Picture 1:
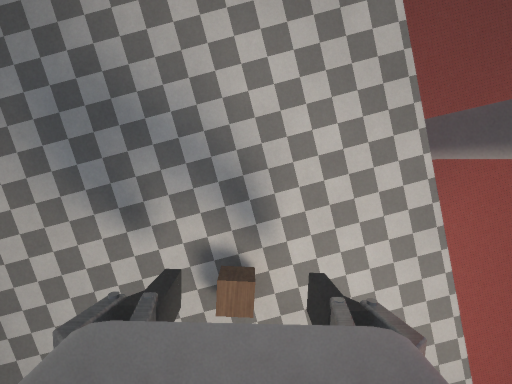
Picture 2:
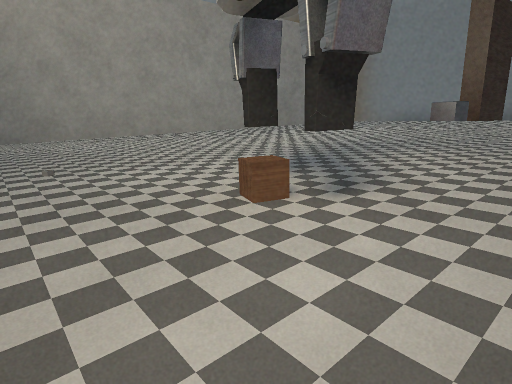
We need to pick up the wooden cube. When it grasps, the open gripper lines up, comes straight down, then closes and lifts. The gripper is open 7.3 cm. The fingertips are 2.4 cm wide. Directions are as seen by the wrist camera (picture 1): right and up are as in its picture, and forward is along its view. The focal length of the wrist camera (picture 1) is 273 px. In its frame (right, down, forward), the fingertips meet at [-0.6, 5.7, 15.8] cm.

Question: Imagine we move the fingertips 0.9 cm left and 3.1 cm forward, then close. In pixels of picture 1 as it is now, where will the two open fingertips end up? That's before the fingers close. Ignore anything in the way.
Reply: [180, 272] and [286, 275]

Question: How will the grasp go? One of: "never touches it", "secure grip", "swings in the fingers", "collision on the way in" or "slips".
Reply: secure grip

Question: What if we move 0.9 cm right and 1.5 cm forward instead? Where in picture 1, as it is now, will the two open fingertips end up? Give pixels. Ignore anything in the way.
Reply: [202, 280] and [317, 283]

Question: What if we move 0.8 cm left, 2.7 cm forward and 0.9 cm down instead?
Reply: [180, 287] and [289, 290]
